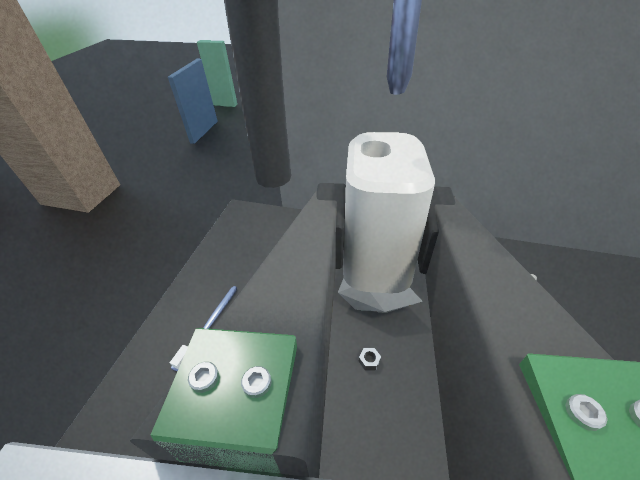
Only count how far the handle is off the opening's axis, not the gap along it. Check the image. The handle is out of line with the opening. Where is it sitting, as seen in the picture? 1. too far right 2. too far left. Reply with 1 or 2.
1
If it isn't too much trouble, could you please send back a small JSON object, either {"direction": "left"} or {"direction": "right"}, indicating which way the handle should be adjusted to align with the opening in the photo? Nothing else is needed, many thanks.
{"direction": "left"}
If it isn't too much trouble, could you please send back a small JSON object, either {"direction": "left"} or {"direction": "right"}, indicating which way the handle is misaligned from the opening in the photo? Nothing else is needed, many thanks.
{"direction": "right"}
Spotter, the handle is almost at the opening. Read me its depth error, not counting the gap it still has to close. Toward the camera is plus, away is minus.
+1.9 mm
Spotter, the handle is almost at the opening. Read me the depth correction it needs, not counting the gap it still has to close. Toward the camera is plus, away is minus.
-1.9 mm
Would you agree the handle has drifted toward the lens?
Yes
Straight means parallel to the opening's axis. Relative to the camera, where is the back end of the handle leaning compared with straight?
Away from the camera
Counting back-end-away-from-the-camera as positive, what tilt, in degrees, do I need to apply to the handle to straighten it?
-3 degrees
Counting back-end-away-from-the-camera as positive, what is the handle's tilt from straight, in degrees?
3 degrees
